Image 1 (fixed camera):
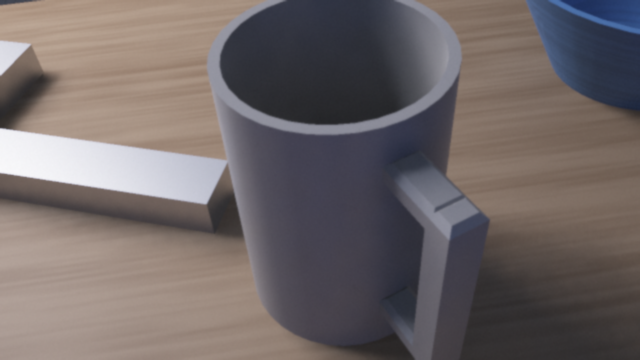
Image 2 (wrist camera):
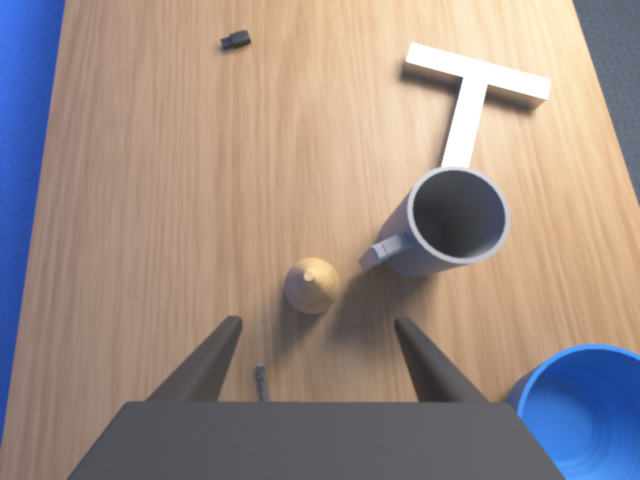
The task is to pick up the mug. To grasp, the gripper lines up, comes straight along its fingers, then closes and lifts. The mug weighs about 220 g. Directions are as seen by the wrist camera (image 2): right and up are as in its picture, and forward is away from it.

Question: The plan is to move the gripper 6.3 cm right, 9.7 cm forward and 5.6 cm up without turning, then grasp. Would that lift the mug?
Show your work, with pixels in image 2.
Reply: Open fingertips: [358, 214] and [444, 215]
Their height above the table: 7.9 cm
Way in: clear.
The fingers overlap it by 2.8 cm from their tips.
Width at the pads: 0.7 cm
Once gripped, the pads press on it about 5° from head-on.
Weight: about 220 g
Center of mass: [422, 235]
The pads can hold that.
Answer: Yes
